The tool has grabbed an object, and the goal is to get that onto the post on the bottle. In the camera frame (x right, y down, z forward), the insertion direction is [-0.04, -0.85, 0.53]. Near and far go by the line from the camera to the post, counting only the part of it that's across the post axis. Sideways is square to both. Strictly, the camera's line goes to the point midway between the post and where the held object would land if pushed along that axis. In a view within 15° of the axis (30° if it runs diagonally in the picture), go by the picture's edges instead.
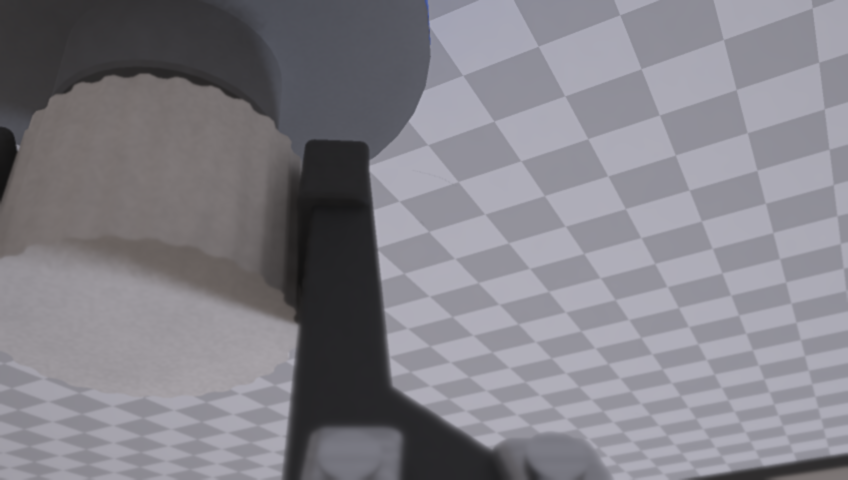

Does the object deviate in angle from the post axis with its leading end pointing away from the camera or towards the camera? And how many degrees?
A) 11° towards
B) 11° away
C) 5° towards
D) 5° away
D

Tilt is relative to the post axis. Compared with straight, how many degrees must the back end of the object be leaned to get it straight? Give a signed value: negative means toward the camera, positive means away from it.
+5°

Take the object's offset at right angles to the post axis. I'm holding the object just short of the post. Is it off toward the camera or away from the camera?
It's off toward the camera.

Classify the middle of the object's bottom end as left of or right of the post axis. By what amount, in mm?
right, 1 mm

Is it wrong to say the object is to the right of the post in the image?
No

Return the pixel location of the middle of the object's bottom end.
(169, 177)

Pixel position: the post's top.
(166, 142)

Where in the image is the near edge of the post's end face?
(177, 70)

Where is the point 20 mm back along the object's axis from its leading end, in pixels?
(148, 301)

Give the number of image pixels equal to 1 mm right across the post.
7.5

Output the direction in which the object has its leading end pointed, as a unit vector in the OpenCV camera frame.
[-0.07, -0.80, 0.60]

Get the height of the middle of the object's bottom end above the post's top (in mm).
7 mm

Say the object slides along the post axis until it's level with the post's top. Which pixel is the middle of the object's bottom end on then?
(175, 136)

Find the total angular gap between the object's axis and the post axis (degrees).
5°
